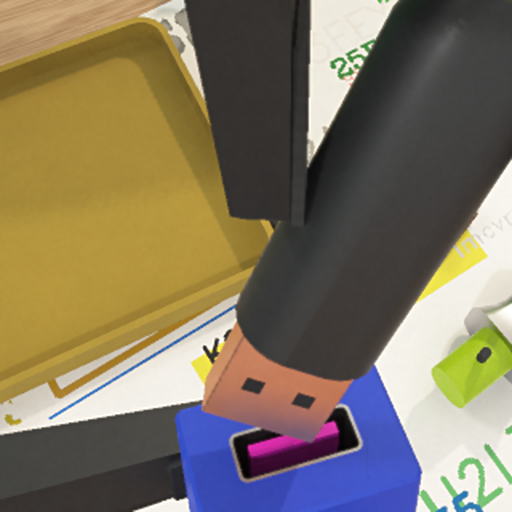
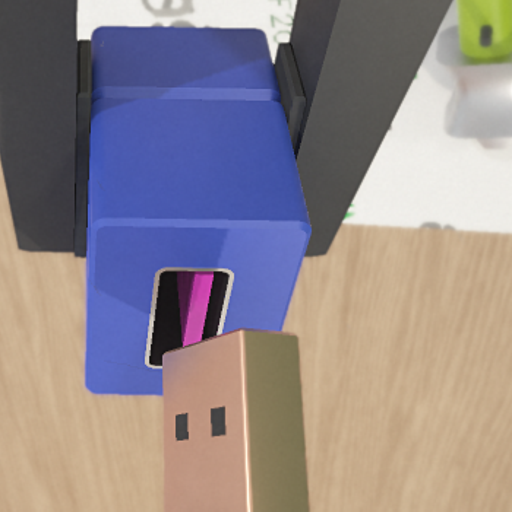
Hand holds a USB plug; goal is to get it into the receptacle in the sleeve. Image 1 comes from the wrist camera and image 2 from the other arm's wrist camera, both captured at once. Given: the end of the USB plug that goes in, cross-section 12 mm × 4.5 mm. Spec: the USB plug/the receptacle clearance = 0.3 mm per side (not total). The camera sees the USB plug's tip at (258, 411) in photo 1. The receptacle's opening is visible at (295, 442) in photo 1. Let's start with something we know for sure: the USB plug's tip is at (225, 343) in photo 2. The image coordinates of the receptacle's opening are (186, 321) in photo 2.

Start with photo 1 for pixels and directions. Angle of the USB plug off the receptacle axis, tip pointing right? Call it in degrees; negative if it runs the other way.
-23

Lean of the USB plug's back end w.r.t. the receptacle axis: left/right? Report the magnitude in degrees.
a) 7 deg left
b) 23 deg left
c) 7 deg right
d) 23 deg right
d
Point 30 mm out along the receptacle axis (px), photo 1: (293, 249)
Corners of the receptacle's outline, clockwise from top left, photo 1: (231, 437), (344, 405), (361, 446), (243, 480)

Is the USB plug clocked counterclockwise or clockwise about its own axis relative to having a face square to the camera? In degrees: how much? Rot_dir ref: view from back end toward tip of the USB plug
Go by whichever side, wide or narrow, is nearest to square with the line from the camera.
21 deg counterclockwise
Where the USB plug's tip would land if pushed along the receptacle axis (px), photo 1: (259, 433)

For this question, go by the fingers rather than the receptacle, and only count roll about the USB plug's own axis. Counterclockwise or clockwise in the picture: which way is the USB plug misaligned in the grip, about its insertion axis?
counterclockwise

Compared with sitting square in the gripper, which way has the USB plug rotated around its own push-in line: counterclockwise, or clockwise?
It has rotated counterclockwise, by 2 degrees.

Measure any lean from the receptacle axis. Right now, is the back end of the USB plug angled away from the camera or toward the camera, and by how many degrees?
Away from the camera, 6 degrees

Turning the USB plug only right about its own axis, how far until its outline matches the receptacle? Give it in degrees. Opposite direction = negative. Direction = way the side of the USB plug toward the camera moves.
20

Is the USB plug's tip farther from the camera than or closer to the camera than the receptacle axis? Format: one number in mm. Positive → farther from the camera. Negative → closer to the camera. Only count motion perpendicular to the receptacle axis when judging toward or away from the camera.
1.2

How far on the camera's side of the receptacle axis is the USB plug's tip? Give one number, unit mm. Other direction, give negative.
-1.2
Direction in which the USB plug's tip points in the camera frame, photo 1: [-0.39, 0.76, 0.51]
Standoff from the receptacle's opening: 4.2 mm
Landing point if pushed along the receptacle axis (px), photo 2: (219, 295)
